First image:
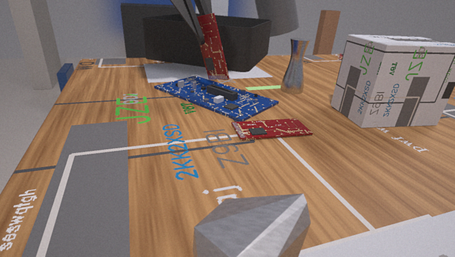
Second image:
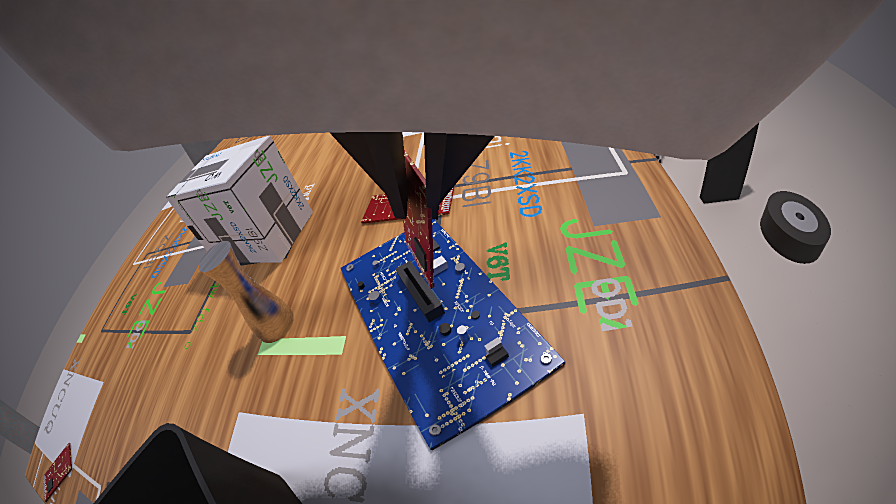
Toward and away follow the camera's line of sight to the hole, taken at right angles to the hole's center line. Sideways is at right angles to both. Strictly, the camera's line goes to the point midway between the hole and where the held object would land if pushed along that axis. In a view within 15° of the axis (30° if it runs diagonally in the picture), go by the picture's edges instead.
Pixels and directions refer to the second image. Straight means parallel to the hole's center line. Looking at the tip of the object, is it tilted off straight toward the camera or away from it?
Away
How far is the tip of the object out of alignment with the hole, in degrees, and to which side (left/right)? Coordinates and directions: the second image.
10.3 degrees, left
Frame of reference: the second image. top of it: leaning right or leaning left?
right
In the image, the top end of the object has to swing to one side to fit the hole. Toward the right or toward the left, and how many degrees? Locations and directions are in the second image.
Toward the left, 10.3°
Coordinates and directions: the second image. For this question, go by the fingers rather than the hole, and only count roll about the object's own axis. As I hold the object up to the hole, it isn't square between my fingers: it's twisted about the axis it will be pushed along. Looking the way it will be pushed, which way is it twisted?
Counterclockwise
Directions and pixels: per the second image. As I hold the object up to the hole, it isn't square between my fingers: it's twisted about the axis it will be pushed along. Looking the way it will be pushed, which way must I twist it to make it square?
Clockwise
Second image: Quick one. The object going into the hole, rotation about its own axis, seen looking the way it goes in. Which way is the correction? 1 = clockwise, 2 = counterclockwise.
2
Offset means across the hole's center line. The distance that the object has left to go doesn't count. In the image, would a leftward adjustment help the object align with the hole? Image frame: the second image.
Yes
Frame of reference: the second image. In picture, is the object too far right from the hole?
Yes
